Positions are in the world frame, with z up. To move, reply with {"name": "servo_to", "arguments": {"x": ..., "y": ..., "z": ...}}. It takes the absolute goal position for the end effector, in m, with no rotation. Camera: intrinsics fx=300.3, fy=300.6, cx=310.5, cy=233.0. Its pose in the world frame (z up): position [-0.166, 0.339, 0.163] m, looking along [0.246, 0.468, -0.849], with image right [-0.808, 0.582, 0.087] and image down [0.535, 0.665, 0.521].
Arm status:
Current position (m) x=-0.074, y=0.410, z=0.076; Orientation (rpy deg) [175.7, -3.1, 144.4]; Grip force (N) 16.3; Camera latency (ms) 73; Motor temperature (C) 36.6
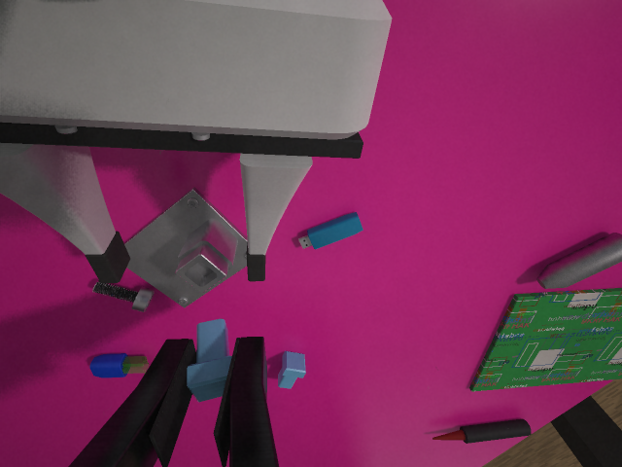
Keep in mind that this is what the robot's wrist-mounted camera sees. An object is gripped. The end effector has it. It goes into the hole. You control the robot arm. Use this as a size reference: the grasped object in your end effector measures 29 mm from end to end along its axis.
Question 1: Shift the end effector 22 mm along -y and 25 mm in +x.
{"name": "servo_to", "arguments": {"x": -0.049, "y": 0.388, "z": 0.076}}
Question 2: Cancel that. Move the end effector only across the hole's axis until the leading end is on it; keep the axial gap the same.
{"name": "servo_to", "arguments": {"x": -0.074, "y": 0.396, "z": 0.076}}
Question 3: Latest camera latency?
73 ms
